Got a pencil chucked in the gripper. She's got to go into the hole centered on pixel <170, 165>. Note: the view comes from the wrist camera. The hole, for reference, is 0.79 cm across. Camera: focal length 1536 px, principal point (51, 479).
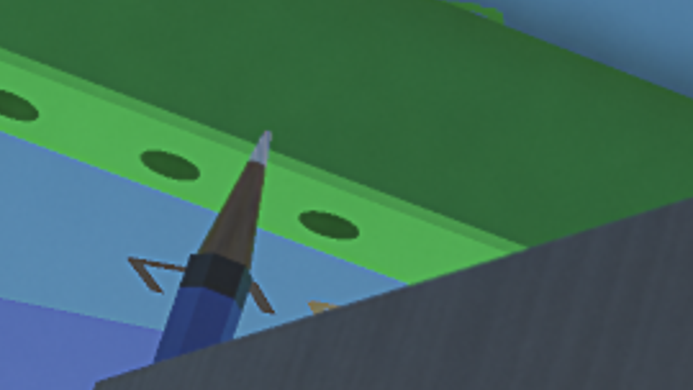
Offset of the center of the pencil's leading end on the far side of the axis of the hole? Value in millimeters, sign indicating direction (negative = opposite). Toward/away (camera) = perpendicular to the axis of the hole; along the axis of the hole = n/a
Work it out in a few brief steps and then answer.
Leading end at (267, 132), hole at (170, 165)
Gap along the axis ≈ 1.0 mm
Pushed straight in, it lands at (270, 124)
Its miss has a component of 71.1 px to the near side
Scale that way ≈ 3.5 px/mm
Offset = 71.1 / 3.5 = 20.3 mm
Answer: -20.3
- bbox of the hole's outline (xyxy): [139, 150, 200, 181]
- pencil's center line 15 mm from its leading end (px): (225, 255)
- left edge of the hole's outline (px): (139, 155)
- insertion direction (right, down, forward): [0.32, -0.93, 0.17]
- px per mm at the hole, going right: 8.1
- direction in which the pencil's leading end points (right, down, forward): [0.33, -0.93, 0.17]
